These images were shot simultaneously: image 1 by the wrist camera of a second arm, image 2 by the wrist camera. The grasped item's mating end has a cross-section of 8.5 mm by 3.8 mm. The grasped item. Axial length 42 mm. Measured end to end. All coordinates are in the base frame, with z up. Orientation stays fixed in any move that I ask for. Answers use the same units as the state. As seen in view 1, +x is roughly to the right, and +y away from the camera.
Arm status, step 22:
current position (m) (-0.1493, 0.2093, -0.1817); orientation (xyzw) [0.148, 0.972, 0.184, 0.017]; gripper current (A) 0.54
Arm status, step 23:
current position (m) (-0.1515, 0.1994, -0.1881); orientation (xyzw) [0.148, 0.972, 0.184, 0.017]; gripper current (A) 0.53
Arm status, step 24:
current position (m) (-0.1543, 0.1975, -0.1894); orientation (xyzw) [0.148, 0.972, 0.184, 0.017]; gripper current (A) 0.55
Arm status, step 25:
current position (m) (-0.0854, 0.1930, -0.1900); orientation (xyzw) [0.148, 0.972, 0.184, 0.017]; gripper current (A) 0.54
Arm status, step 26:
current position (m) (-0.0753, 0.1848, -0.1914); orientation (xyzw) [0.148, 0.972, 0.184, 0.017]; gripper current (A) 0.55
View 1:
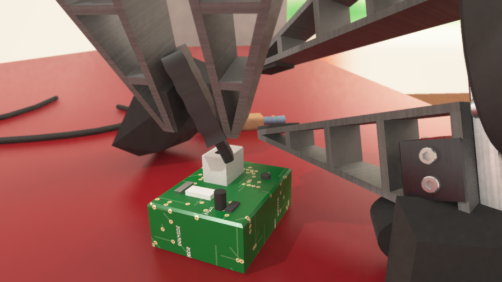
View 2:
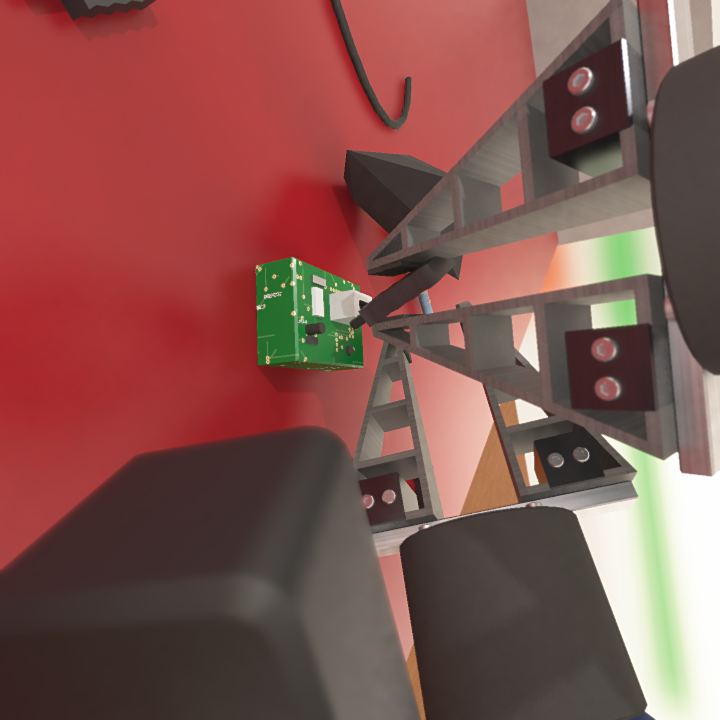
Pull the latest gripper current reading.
0.55 A
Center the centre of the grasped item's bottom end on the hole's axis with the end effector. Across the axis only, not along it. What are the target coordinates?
(-0.0788, 0.1983, -0.1914)
